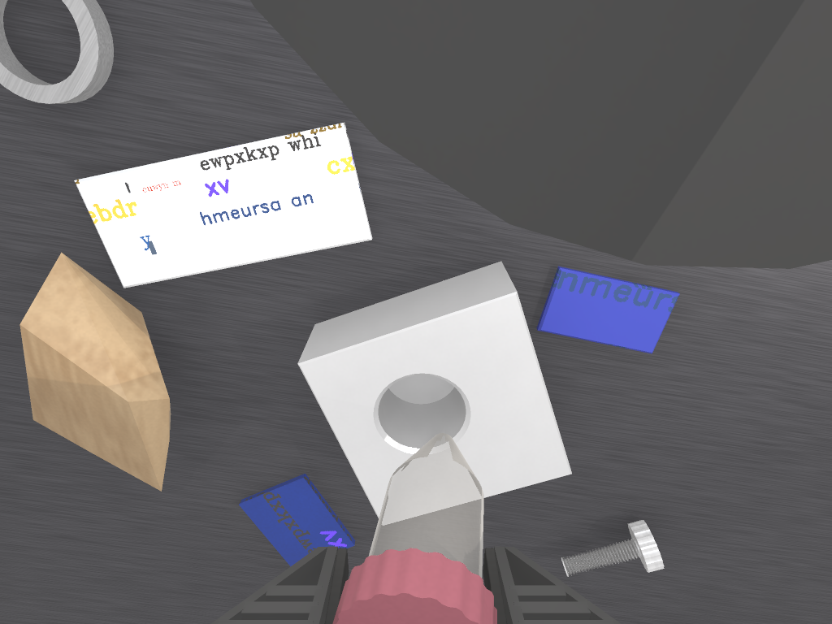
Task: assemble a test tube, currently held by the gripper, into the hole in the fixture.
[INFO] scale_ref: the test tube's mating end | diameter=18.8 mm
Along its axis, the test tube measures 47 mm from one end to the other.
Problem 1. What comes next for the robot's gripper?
Tilt the test tube's tail end 8.1° right, pivoting on its tip. Move the test tube 4.6 mm left and 1.1 mm to the near side. Then slide it straight in.
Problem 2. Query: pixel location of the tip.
(443, 441)
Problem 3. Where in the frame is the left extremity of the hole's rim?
(378, 417)
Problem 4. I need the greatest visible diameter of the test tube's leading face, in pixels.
21
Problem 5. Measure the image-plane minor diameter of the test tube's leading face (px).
17
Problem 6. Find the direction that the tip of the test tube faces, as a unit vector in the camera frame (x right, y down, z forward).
[0.14, -0.39, 0.91]
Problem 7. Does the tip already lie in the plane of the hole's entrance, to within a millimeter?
No
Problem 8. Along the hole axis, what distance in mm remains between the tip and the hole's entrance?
8.7 mm
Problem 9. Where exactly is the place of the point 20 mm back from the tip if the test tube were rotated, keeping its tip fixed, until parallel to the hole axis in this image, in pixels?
(448, 509)
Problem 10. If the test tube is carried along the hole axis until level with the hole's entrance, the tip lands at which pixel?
(441, 418)
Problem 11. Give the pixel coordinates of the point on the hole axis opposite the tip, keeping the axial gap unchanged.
(422, 438)
